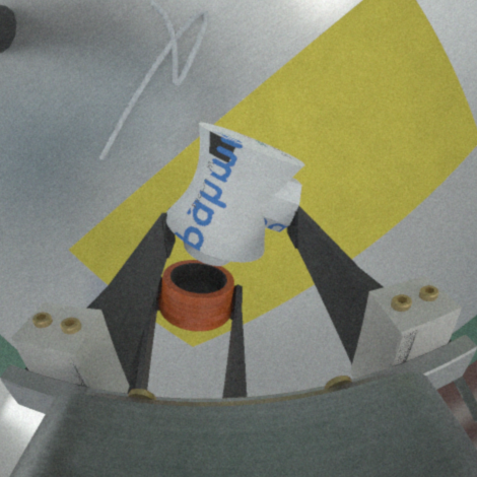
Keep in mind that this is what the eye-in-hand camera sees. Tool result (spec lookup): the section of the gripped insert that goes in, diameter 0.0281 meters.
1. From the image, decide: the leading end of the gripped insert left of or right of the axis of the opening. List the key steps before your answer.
Tip at (207, 250), opening at (198, 277)
Gap along the axis ≈ 15.2 mm
Pushed straight in, it lands at (204, 273)
Its miss has a component of 5.1 px right
Scale that way ≈ 1.8 px/mm
Offset = 5.1 / 1.8 = 2.8 mm
=> Right
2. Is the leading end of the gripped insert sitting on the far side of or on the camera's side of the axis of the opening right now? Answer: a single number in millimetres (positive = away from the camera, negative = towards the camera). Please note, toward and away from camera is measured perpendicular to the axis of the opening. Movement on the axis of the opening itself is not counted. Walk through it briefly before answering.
Tip at (207, 250), opening at (198, 277)
Gap along the axis ≈ 15.2 mm
Pushed straight in, it lands at (204, 273)
Its miss has a component of 3.9 px away from the camera
Scale that way ≈ 0.95 px/mm
Offset = 3.9 / 0.95 = 4.1 mm
=> 4.1
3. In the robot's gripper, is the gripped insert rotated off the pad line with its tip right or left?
Left
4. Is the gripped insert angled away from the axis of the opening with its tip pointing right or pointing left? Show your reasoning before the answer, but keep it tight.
Tip at (207, 250)
50 mm back along its center line: (242, 167)
If it were straight, that would be at (217, 161)
The difference has a component of 25.4 px right
At about 2.01 px/mm, that's 25.4 / 2.01 = 12.6 mm
Its rear end leans asin(12.6 / 50) = 15° that way, so its tip points left
=> Left
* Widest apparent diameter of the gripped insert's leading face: 49 px
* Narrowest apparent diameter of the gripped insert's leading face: 23 px
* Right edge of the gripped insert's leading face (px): (229, 258)
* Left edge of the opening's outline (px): (171, 273)
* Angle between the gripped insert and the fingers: 88°
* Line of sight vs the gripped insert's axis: 62°
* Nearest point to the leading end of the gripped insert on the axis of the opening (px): (201, 253)
